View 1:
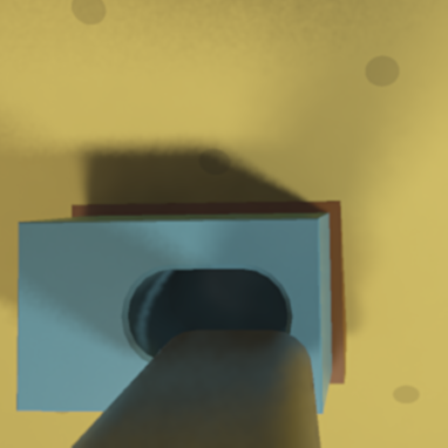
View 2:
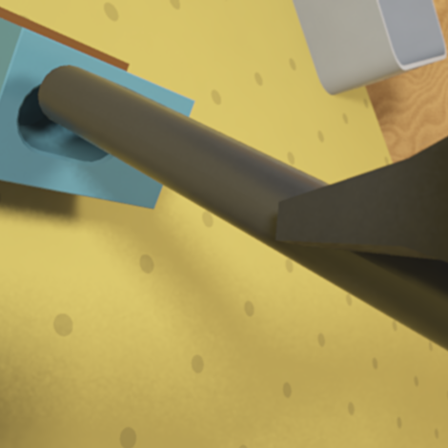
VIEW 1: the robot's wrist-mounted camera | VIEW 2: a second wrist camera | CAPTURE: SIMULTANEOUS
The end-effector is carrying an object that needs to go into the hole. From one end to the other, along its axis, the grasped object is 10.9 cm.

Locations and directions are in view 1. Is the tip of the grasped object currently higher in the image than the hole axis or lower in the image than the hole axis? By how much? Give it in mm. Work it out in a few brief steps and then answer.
Tip at [234, 369], hole at [206, 316]
Gap along the axis ≈ 10.2 mm
Pushed straight in, it lands at [244, 357]
Its miss has a component of 40.1 px down in the image
Scale that way ≈ 5.7 px/mm
Offset = 40.1 / 5.7 = 7.0 mm
Answer: Lower, 7.0 mm
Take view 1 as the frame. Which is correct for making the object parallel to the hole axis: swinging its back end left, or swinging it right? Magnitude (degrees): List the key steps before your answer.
Tip at [234, 369]
30 mm back along its center line: [217, 417]
If it were straight, that would be at [195, 421]
The difference has a component of 21.4 px right
At about 7.71 px/mm, that's 21.4 / 7.71 = 2.8 mm
Its back end leans asin(2.8 / 30) = 5° that way, so its tip points left
Answer: Left, 5°
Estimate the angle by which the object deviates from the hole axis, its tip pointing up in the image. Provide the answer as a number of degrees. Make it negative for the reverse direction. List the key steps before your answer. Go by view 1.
Tip at [234, 369]
30 mm back along its center line: [217, 417]
If it were straight, that would be at [195, 421]
The difference has a component of 4.0 px up in the image
At about 8.0 px/mm, that's 4.0 / 8.0 = 0.5 mm
Its back end leans asin(0.5 / 30) = 1° that way, so its tip points down in the image
Answer: -1
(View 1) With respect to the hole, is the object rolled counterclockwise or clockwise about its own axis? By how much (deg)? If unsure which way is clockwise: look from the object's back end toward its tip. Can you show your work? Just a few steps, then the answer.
Across its tip, its midline runs from [165, 369] to [304, 369]
Matched to the hole, that would run from [165, 370] to [304, 368]
So it's rolled about 1° clockwise
Answer: Clockwise, 1°
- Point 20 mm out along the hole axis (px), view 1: [180, 336]
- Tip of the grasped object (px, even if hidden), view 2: [89, 102]
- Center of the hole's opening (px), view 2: [76, 125]
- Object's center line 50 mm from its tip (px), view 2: [233, 178]
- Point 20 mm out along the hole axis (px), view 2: [129, 152]
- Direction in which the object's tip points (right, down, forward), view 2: [-0.75, -0.41, 0.52]
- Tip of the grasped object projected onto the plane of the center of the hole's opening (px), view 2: [62, 89]
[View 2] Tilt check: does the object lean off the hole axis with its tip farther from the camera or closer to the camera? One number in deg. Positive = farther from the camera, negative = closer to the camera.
+5
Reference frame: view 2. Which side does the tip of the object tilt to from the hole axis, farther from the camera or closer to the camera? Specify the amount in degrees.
Farther, 5°
